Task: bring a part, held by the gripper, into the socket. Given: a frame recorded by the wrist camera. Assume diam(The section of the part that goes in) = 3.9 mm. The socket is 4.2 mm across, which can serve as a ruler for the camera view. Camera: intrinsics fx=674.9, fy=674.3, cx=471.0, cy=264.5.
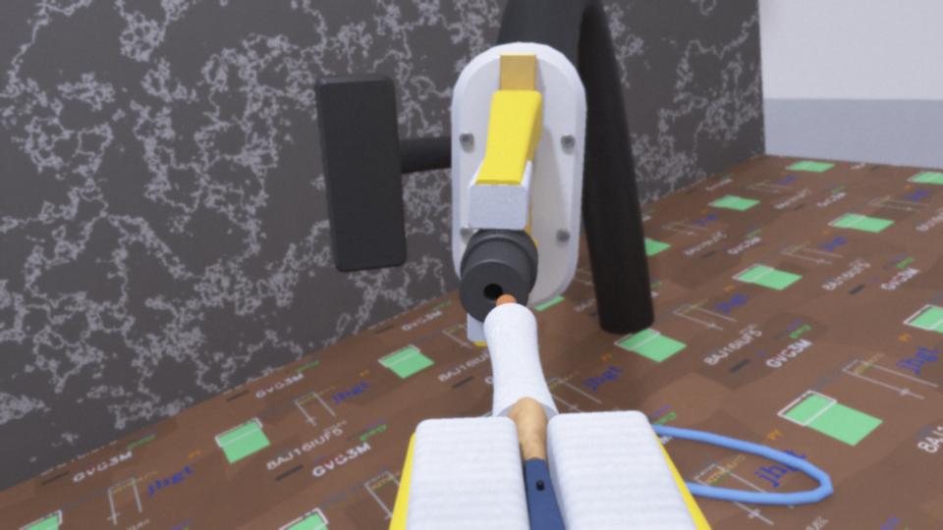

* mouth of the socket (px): (493, 293)
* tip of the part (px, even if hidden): (506, 303)
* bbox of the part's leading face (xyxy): [498, 295, 514, 310]
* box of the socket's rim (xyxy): [483, 284, 503, 302]
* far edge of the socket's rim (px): (491, 302)
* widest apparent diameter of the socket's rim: 20 px
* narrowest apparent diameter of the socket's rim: 18 px
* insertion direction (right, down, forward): [0.11, -0.33, 0.94]
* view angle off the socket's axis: 22°
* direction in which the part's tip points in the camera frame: [-0.01, -0.30, 0.95]
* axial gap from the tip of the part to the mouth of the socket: 16.4 mm
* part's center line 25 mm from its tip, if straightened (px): (495, 365)
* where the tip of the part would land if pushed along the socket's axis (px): (511, 273)
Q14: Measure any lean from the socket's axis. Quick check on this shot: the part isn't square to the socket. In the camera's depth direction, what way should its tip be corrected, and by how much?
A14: Toward the camera, 3°
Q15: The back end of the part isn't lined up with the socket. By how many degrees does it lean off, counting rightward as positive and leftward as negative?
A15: +7°
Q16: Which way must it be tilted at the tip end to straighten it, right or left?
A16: right
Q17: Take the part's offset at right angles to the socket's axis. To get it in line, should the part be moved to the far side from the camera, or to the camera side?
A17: To the far side from the camera, 5.2 mm.
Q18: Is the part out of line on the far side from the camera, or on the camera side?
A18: On the camera side, 5.2 mm.
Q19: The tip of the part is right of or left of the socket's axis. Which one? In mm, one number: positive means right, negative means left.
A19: 2.9
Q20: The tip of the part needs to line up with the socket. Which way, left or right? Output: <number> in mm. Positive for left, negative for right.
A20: 2.9
